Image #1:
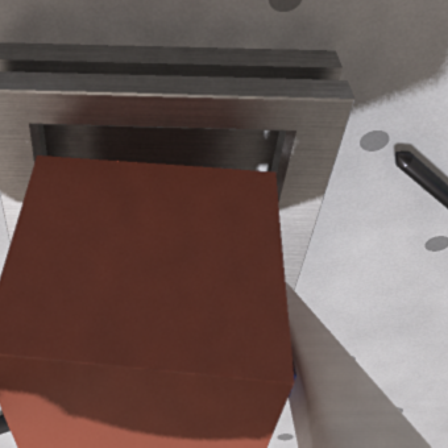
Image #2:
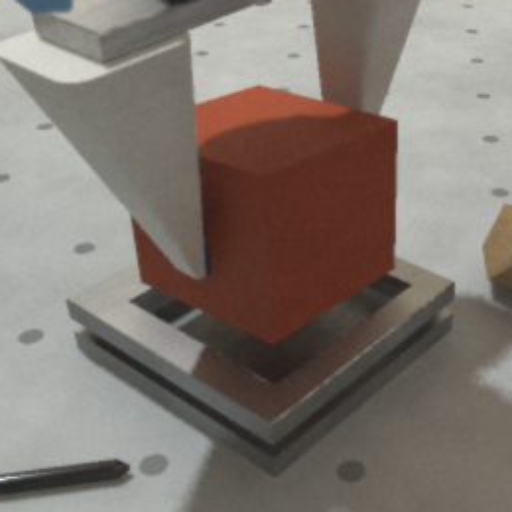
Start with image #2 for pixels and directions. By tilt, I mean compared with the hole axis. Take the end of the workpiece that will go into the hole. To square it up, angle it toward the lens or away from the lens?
Away from the lens
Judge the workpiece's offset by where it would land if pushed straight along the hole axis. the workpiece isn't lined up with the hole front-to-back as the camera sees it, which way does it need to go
forward, toward the camera
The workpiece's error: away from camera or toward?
Away from the camera.
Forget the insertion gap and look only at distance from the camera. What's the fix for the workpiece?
Move it toward the camera.
